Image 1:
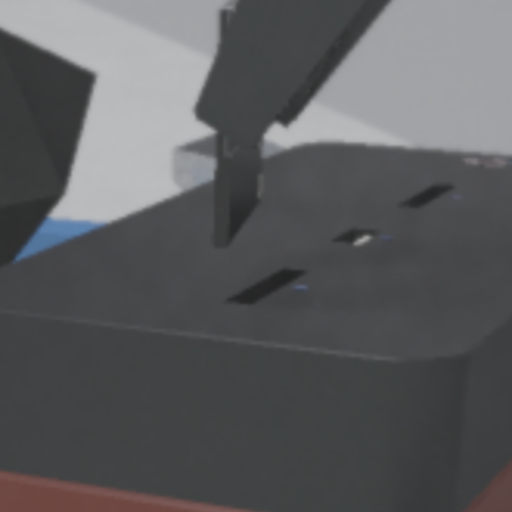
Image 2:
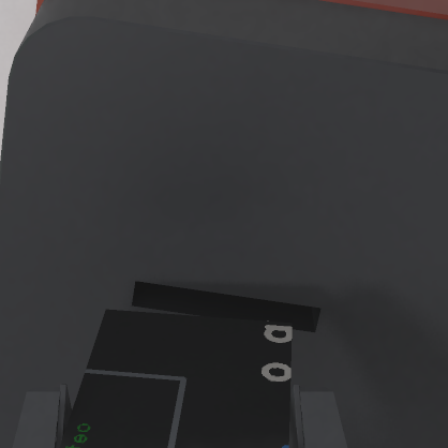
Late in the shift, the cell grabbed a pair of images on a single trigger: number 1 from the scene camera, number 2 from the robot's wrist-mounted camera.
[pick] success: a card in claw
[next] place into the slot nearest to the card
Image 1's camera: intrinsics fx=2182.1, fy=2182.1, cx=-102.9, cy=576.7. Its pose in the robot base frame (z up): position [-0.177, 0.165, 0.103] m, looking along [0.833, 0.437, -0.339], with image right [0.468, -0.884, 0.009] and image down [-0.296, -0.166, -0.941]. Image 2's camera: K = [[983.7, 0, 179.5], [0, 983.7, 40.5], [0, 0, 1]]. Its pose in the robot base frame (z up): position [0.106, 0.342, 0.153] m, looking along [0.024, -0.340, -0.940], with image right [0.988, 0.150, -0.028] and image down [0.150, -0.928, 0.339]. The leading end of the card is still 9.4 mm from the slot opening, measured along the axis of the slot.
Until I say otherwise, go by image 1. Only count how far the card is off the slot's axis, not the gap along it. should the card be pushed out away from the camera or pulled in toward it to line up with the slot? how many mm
pushed out away from the camera, 3.0 mm

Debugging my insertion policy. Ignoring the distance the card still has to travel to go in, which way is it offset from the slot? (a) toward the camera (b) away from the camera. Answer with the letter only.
a

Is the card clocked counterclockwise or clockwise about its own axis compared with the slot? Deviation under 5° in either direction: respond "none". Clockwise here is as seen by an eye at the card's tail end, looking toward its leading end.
counterclockwise

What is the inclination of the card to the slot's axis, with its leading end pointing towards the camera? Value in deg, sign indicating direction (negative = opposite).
-5

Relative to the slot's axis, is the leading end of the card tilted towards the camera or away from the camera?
away

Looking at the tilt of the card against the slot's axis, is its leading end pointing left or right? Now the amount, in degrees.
right, 2°

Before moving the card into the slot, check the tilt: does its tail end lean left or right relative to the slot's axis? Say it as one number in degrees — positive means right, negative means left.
-2

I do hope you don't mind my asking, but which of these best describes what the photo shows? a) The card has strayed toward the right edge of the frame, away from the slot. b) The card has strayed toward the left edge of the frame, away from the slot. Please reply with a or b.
b

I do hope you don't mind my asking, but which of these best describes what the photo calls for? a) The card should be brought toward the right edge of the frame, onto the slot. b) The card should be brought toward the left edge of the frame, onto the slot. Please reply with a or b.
a
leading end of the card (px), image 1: (237, 223)
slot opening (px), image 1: (267, 286)
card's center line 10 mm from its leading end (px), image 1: (239, 153)
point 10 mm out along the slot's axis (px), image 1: (272, 216)
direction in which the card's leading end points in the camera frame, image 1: [0.04, 0.91, 0.42]
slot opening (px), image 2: (226, 307)
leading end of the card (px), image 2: (198, 322)
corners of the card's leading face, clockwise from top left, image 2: (106, 308), (292, 322), (291, 336), (106, 322)
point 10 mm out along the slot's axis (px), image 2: (227, 352)
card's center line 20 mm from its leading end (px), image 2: (178, 430)
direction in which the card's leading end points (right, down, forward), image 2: [0.12, -0.32, 0.94]
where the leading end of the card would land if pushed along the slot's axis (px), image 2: (198, 280)
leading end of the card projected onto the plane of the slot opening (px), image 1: (233, 288)

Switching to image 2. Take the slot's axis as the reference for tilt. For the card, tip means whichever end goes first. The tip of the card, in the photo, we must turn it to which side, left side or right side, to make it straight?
left
